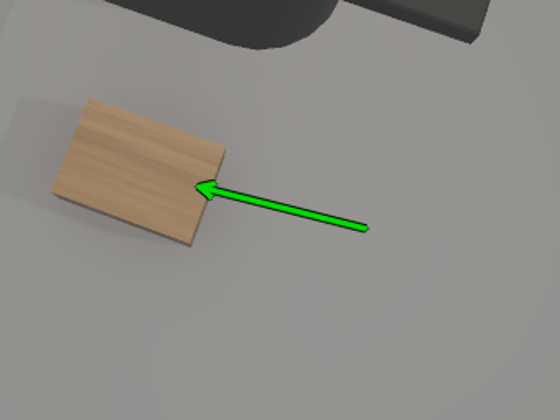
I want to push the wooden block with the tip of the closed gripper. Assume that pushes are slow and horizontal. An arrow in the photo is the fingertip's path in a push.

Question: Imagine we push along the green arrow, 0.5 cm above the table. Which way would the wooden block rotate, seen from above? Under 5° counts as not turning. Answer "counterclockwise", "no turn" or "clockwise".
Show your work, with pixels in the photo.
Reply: The push goes from (365, 228) to (199, 186).
In the photo, it goes mostly left.
The center of mass is at (140, 173).
The push's line passes through the center of mass.
Pushing left, through the center of mass, slides it with almost no turn.
Answer: no turn
